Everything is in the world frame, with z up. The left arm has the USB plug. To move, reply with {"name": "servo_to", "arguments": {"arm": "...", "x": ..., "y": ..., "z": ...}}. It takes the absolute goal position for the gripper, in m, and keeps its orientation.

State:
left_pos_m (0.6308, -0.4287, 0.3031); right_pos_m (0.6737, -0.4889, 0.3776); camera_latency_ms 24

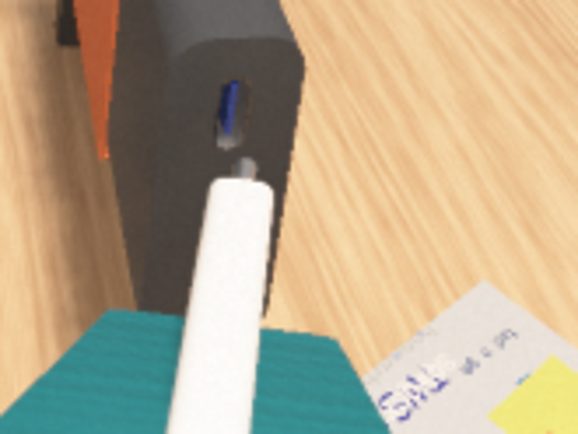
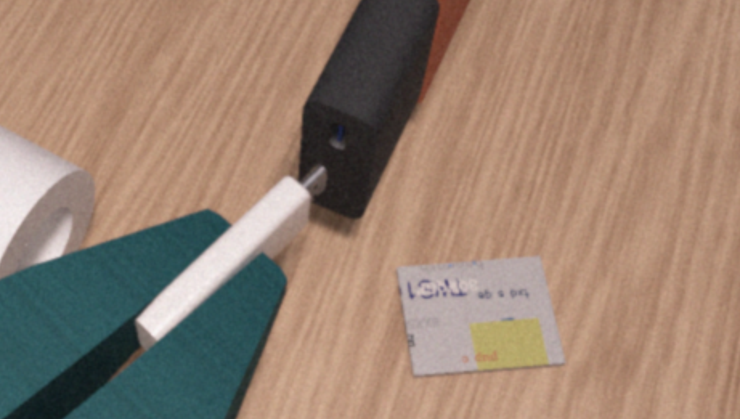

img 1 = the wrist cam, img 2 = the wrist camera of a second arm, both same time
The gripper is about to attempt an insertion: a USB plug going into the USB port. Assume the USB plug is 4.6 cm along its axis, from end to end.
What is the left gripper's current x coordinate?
0.6308 m
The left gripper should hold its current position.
{"name": "servo_to", "arguments": {"arm": "left", "x": 0.6308, "y": -0.4287, "z": 0.3031}}
